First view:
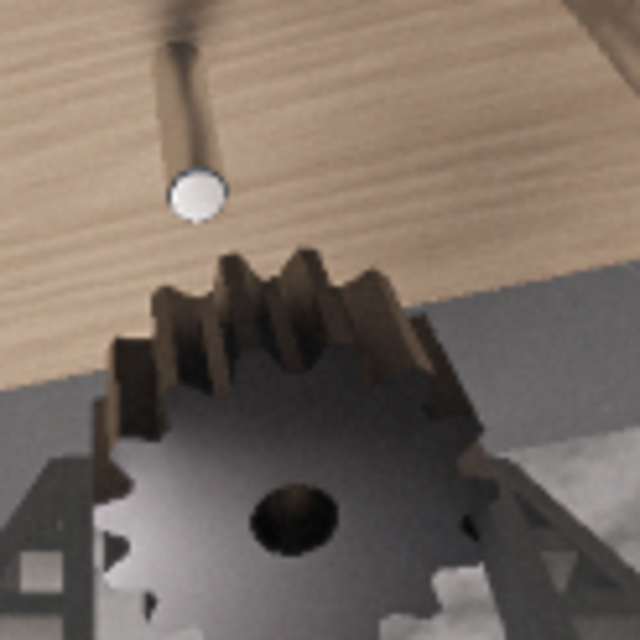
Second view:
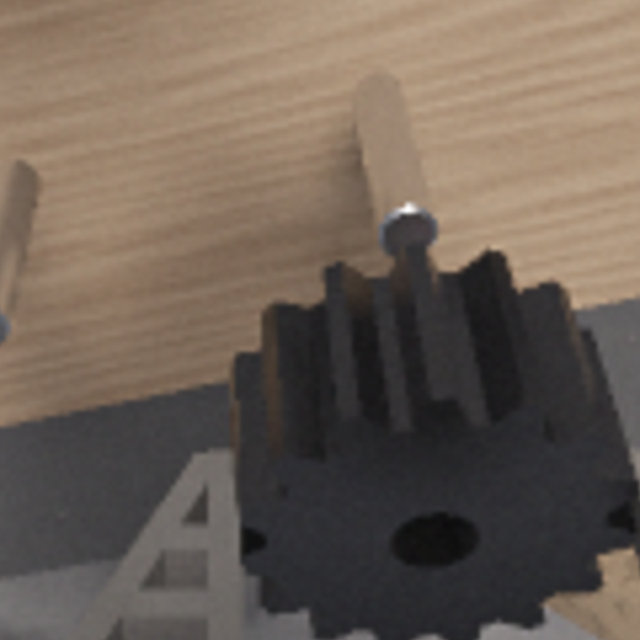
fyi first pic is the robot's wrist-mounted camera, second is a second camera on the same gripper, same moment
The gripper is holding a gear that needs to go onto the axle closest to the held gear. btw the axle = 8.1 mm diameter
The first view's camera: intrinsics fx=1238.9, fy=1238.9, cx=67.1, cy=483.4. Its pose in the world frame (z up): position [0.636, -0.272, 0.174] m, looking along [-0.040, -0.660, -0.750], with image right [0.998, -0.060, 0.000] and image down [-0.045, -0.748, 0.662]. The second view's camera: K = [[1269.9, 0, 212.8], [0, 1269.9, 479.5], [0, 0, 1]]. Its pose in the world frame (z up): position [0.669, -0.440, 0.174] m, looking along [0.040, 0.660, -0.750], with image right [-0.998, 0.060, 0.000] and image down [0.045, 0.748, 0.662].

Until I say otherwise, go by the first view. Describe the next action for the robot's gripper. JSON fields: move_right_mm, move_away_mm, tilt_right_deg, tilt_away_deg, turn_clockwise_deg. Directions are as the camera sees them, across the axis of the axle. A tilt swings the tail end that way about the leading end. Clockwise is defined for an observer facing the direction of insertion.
{"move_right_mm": -3.7, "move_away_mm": -5.8, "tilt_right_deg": -1, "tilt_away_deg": 7, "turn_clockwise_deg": 0}
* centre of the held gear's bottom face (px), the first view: (268, 411)
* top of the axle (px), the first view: (198, 197)
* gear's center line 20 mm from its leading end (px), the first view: (293, 516)
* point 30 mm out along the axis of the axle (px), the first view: (219, 326)
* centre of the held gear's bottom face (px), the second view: (409, 388)
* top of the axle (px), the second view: (408, 235)
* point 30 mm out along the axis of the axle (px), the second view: (438, 371)
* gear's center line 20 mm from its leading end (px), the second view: (433, 535)
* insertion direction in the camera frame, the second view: [0.00, -0.66, 0.75]
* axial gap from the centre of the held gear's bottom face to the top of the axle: 39.4 mm
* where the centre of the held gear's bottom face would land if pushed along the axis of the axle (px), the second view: (374, 203)
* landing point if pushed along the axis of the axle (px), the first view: (232, 229)
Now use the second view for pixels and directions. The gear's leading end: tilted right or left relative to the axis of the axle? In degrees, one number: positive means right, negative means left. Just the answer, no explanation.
1
